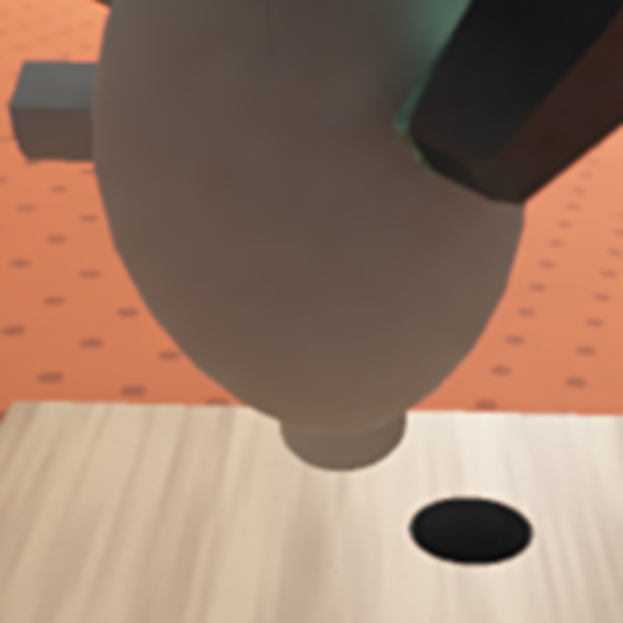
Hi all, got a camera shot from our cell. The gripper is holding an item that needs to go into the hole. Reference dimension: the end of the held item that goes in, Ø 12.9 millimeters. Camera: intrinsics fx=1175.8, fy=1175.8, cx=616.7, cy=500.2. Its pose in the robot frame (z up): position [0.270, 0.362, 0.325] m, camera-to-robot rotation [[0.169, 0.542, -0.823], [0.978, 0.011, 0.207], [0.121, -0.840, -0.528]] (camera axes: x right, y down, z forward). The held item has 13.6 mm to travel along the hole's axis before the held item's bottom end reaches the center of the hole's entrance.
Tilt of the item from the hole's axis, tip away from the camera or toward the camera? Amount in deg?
Away, 18°
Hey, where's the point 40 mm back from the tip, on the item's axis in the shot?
[311, 76]
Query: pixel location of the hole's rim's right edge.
[530, 531]
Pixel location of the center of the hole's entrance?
[471, 529]
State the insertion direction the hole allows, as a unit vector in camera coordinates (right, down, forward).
[-0.12, 0.84, 0.53]
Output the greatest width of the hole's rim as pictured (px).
118 px
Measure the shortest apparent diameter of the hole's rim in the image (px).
66 px
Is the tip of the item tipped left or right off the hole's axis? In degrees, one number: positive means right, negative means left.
+2
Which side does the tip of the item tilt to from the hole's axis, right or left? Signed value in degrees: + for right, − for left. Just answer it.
+2
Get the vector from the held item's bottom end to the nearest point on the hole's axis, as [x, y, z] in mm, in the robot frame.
[-1.4, 14.0, 0.0]
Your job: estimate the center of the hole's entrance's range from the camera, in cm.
13.4 cm
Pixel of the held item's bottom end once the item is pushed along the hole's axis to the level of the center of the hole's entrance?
[344, 535]
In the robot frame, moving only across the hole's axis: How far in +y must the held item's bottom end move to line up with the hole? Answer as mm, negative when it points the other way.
+14.0
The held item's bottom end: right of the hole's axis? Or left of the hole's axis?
Left
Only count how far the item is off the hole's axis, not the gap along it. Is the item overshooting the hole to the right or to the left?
left
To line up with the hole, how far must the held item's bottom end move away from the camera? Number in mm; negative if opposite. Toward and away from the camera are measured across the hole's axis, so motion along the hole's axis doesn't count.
+1.9
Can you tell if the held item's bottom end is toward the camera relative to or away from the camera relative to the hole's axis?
Toward
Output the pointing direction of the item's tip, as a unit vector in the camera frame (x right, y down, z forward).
[-0.11, 0.64, 0.76]
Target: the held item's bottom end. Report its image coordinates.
[344, 427]
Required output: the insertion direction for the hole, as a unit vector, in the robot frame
[0.00, 0.00, -1.00]
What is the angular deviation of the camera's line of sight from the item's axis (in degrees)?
43°
